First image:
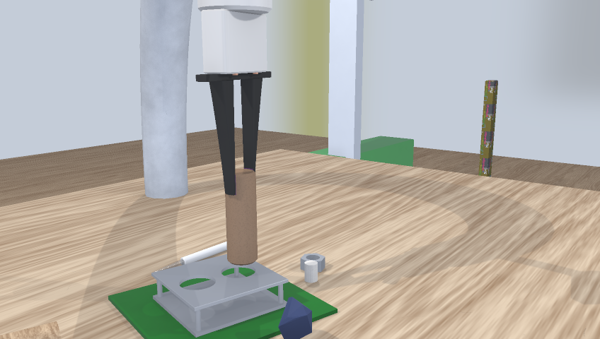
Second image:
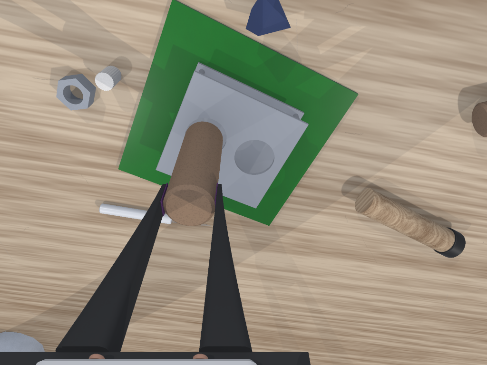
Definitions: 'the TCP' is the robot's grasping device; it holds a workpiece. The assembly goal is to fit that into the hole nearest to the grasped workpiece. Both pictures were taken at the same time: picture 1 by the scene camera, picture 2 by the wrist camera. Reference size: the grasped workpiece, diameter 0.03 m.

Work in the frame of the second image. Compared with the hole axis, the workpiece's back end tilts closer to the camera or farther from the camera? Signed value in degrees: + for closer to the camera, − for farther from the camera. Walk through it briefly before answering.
If it were straight, the workpiece would be seen about 27° from end-on
It's seen about 27° from end-on
Its back end leans 27 - 27 = 0°
So: 0

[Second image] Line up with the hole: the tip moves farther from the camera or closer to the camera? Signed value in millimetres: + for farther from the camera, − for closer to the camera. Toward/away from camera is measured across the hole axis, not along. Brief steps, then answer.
The second image: tip at x=204, y=138, hole at x=205, y=137
The first image: tip at x=242, y=260, hole at x=238, y=271
Let g be the gap along the axis, d the offset away from the second image's camera, and s the offset to the right in the second image
s ≈ -1.3 mm
In the second image it looks 0.8 mm out along the axis: 0.45 g + 0.89 d = 0.8
In the first image it looks 10.2 mm out along the axis: 0.92 g + 0.29 d - 0.25 s = 10.2
Solving: g = 12.4 mm, d = -5.4 mm
So: 5.4

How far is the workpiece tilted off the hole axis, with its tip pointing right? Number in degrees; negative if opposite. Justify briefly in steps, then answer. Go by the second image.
Tip at x=204, y=138
50 mm back along its center line: x=196, y=171
If it were straight, that would be at x=196, y=170
The difference has a component of 0.4 px right
At about 1.51 px/mm, that's 0.4 / 1.51 = 0.3 mm
Its back end leans asin(0.3 / 50) = 0° that way
So: 0

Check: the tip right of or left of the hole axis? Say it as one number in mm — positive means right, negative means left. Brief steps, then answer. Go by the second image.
Tip at x=204, y=138, hole at x=205, y=137
Gap along the axis ≈ 12.4 mm
Pushed straight in, it lands at x=205, y=131
Its miss has a component of 1.6 px left
Scale that way ≈ 1.22 px/mm
Offset = 1.6 / 1.22 = 1.3 mm
So: -1.3
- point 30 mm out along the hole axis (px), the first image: x=237, y=242
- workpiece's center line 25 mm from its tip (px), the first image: x=241, y=236
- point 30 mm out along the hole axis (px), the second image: x=202, y=154
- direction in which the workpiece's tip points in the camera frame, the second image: [0.00, -0.55, 0.83]
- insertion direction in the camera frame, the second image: [0.00, -0.55, 0.84]
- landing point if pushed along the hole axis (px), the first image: x=242, y=272

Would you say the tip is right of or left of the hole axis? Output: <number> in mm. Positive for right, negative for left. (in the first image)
4.4

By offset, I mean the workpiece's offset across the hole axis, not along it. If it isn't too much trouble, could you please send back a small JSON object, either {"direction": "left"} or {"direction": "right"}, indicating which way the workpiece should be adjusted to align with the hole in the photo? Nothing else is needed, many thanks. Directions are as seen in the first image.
{"direction": "left"}
